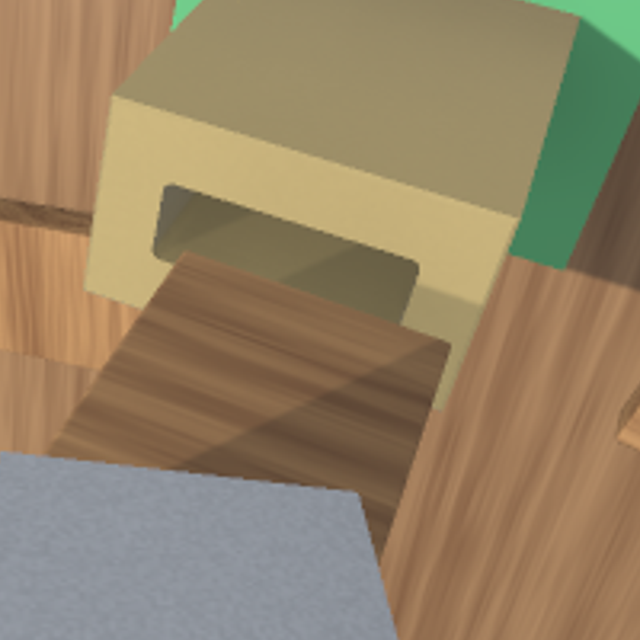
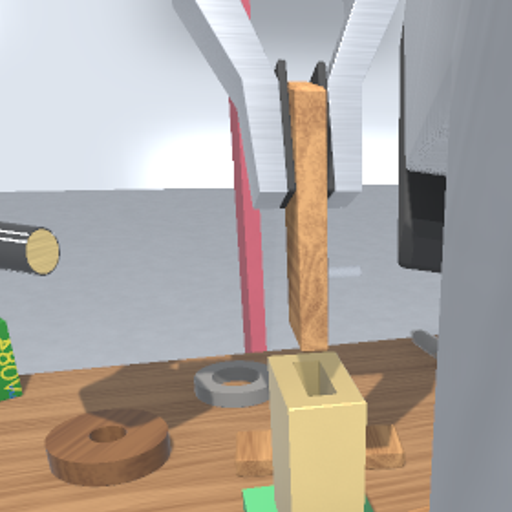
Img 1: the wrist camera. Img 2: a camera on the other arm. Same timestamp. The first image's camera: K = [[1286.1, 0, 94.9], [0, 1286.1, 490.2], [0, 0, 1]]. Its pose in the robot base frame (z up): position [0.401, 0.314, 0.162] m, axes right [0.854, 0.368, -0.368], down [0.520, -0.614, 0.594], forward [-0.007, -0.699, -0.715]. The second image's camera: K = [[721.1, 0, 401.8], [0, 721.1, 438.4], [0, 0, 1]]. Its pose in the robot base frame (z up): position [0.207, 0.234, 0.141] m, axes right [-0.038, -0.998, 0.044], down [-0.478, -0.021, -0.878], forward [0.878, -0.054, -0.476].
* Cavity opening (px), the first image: (280, 259)
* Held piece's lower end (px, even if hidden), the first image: (306, 326)
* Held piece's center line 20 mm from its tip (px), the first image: (241, 455)
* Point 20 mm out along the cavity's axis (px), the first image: (218, 369)
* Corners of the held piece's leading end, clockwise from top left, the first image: (191, 253), (445, 342), (420, 399), (177, 312)
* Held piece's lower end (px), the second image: (308, 337)
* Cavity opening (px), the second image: (314, 377)
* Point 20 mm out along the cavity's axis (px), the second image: (313, 312)
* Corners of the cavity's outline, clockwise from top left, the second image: (292, 362), (319, 360), (337, 394), (308, 396)
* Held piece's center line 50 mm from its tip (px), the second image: (304, 157)
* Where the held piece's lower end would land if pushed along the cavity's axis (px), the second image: (308, 370)
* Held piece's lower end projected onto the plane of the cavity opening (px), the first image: (334, 270)
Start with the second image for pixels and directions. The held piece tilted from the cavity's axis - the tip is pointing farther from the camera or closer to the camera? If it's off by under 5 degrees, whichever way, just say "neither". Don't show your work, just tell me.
neither
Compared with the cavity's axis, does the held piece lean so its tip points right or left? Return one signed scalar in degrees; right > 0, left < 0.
0.2
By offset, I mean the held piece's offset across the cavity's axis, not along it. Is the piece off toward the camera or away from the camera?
away from the camera
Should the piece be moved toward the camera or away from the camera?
toward the camera
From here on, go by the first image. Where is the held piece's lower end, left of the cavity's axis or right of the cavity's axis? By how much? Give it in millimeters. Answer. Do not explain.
Right, 5 mm
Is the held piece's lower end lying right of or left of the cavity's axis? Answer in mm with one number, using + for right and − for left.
5
